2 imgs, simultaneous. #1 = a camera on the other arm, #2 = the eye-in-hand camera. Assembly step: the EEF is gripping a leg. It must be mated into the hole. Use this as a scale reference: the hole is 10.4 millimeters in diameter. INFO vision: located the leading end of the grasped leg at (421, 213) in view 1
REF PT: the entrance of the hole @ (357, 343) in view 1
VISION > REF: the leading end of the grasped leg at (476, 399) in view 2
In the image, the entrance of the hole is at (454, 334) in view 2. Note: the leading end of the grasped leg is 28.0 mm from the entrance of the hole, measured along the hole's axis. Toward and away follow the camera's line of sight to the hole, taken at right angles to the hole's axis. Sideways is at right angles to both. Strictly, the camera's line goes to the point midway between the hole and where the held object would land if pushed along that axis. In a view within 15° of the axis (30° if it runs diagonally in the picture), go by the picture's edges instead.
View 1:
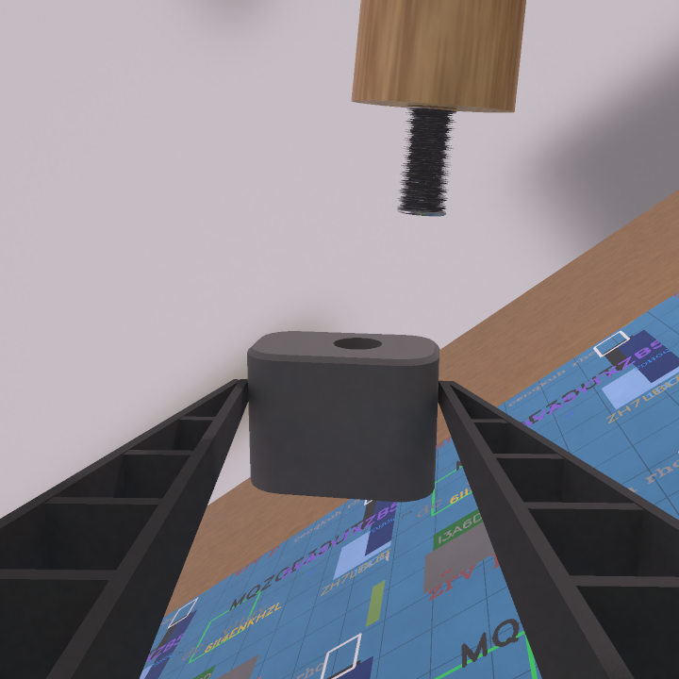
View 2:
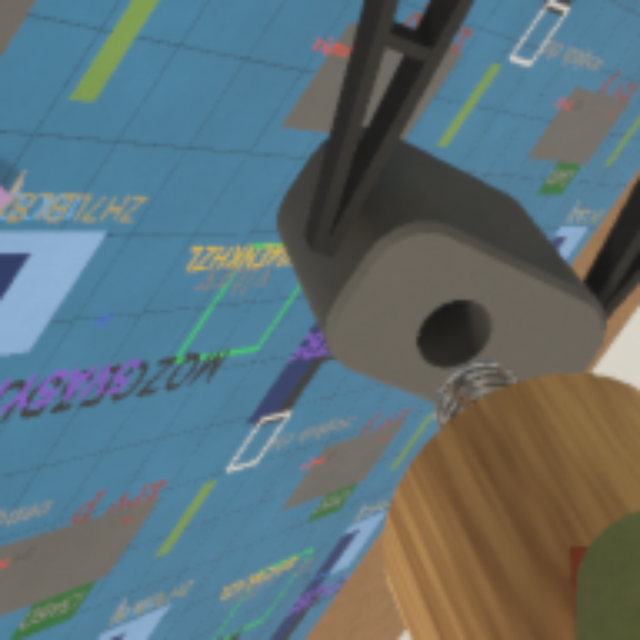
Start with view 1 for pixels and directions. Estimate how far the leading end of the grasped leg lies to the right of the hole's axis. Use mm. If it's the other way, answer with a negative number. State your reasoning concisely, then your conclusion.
Tip at (421, 213), hole at (357, 343)
Gap along the axis ≈ 28.0 mm
Pushed straight in, it lands at (417, 351)
Its miss has a component of 60.0 px to the right
Scale that way ≈ 4.8 px/mm
Offset = 60.0 / 4.8 = 12.5 mm
Answer: +12.5
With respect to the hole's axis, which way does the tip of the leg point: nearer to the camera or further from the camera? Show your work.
If it were straight, the leg would be seen about 86° from end-on
It's seen about 84° from end-on
Its rear end leans 86 - 84 = 2° nearer to the camera, so its tip points further from the camera
Answer: further
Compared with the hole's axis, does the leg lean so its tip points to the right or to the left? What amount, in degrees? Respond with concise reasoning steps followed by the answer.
Tip at (421, 213)
30 mm back along its center line: (437, 49)
If it were straight, that would be at (425, 49)
The difference has a component of 11.7 px to the right
At about 5.45 px/mm, that's 11.7 / 5.45 = 2.1 mm
Its rear end leans asin(2.1 / 30) = 4° that way, so its tip points to the left
Answer: 4° left
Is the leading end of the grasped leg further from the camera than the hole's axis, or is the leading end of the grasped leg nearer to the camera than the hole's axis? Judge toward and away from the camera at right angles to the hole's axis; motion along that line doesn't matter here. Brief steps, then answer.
View 1: tip at (421, 213), hole at (357, 343)
View 2: tip at (476, 399), hole at (454, 334)
Let g be the gap along the axis, d the offset away from view 1's camera, and s the offset to the right in view 1
s ≈ 12.5 mm
In view 1 it looks 25.5 mm out along the axis: 0.97 g + 0.24 d - 0.01 s = 25.5
In view 2 it looks -1.7 mm across the axis (right is positive): -0.84 d - 0.55 s = -1.7
Solving: g = 27.9 mm, d = -6.2 mm
Answer: nearer
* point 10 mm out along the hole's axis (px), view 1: (358, 297)
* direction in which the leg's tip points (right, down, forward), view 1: [-0.07, 0.96, 0.27]
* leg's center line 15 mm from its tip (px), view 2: (523, 484)
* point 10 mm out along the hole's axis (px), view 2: (481, 378)
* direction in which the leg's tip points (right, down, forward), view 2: [-0.31, -0.30, 0.90]
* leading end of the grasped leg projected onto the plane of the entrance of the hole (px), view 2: (399, 267)
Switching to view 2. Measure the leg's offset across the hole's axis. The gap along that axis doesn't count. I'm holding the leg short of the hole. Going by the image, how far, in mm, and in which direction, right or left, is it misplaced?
1.8 mm, left
